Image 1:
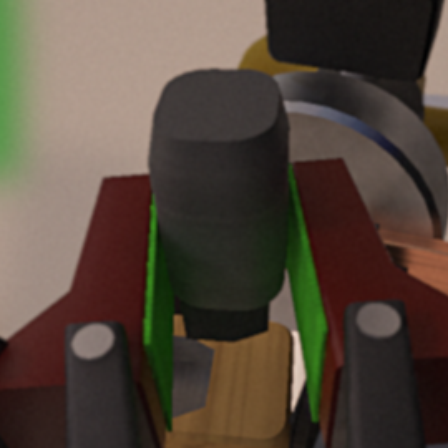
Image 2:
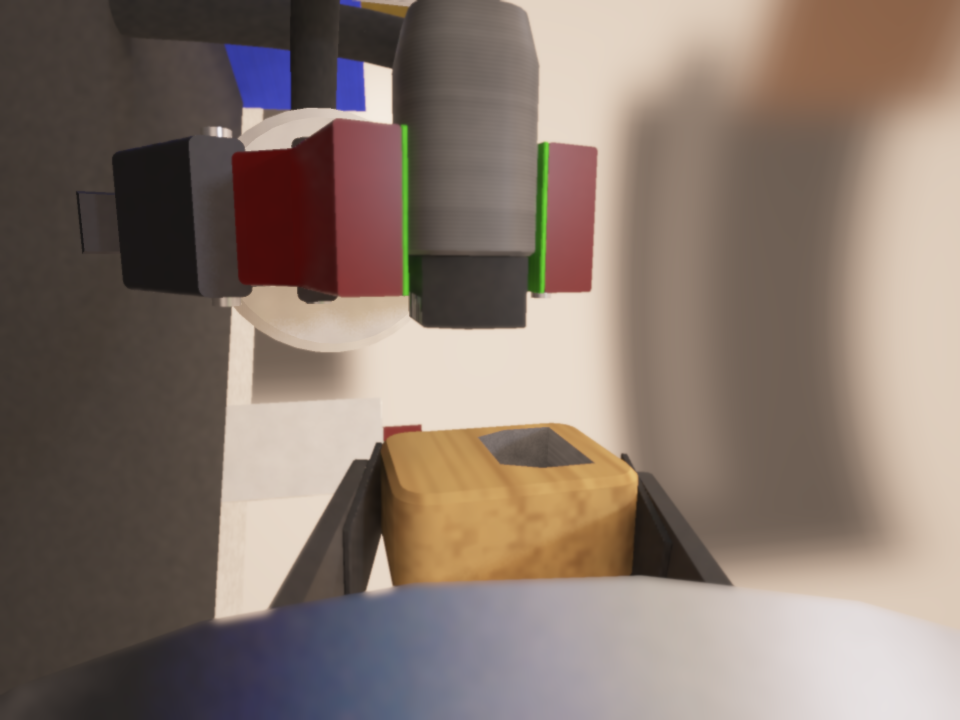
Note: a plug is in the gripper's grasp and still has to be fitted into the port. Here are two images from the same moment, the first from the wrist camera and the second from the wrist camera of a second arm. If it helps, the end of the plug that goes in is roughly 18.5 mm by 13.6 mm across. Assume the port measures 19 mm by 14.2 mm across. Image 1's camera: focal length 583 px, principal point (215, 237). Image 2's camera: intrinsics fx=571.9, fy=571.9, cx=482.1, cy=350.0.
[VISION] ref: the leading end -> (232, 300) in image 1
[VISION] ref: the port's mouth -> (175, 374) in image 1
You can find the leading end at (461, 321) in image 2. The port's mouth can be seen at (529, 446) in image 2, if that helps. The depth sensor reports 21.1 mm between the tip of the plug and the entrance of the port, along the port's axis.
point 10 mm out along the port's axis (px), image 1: (169, 345)
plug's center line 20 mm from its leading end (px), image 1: (226, 217)
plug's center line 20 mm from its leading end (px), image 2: (462, 180)
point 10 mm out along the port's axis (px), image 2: (531, 386)
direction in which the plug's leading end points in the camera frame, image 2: [-0.01, 0.99, 0.17]
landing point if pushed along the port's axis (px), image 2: (460, 458)
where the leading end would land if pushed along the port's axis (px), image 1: (237, 366)
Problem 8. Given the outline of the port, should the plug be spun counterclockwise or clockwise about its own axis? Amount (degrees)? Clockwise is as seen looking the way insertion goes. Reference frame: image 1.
0°
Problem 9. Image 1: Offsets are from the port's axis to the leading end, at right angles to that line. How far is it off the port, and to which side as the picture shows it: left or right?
12.7 mm to the right
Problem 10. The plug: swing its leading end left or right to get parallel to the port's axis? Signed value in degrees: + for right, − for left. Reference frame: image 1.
0
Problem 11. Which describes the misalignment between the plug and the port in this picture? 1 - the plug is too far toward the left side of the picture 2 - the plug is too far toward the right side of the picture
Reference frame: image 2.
1
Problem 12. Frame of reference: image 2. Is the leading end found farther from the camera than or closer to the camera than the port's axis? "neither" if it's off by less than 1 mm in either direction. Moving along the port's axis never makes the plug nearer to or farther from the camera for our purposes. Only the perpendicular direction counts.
closer
